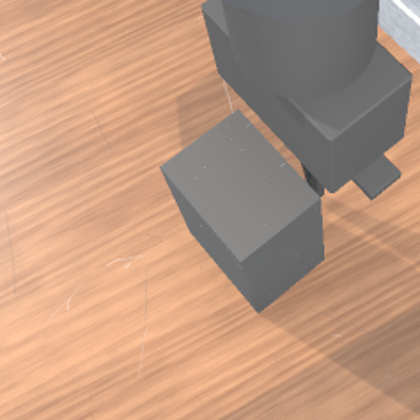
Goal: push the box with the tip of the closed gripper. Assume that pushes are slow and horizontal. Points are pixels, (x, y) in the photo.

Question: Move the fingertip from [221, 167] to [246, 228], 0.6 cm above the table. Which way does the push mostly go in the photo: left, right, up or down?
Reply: down

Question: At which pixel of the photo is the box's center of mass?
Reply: [248, 217]

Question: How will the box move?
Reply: It slides along with almost no turn.
